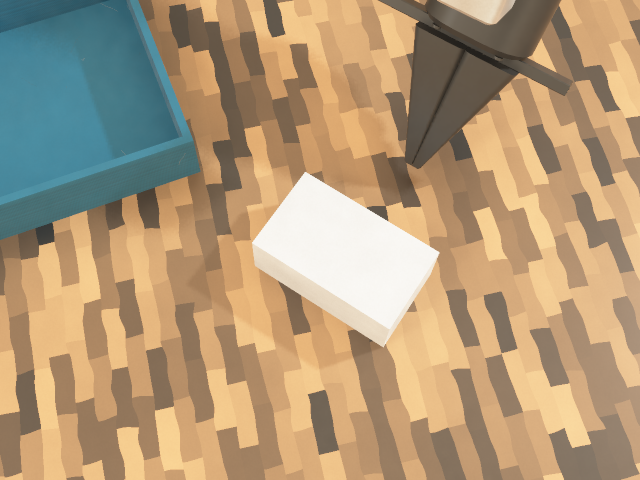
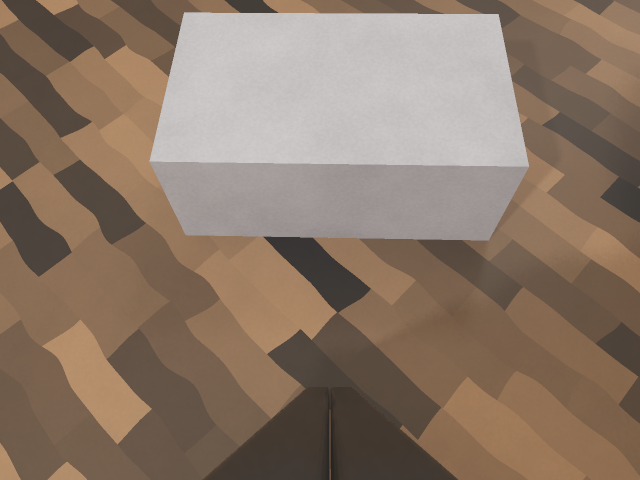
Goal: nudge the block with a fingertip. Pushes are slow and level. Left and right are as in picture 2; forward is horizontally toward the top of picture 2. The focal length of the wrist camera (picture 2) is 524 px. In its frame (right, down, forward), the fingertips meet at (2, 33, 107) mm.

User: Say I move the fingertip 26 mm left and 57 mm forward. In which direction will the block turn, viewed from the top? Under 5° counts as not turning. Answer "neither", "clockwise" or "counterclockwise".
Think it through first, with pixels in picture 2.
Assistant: The push goes from (329, 401) to (226, 176).
In picture 2, it goes mostly up.
The center of mass is at (337, 127). Projected to the push's height, it's at (337, 135).
The push's line passes left of the center of mass.
Pushing up, left of the center of mass, turns it clockwise.
Answer: clockwise

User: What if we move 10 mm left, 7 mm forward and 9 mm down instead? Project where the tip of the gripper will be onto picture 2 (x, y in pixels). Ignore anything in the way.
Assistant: (287, 380)

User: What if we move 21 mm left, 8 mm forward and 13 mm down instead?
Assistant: (241, 379)

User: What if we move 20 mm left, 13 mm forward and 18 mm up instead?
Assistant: (221, 308)
